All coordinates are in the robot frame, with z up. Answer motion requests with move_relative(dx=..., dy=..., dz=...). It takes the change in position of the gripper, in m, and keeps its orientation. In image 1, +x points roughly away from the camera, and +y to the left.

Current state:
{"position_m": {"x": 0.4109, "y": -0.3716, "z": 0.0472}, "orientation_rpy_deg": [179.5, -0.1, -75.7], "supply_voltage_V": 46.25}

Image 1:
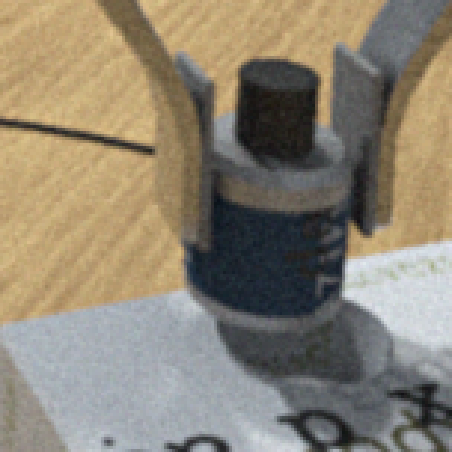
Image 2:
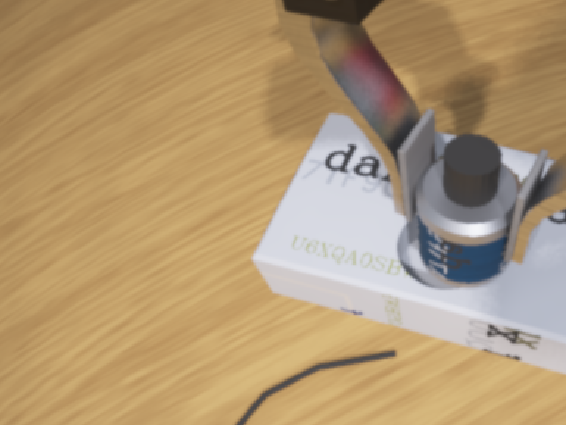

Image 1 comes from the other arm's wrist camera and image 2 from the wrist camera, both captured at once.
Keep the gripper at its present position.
move_relative(dx=0.0000, dy=0.0000, dz=0.0000)
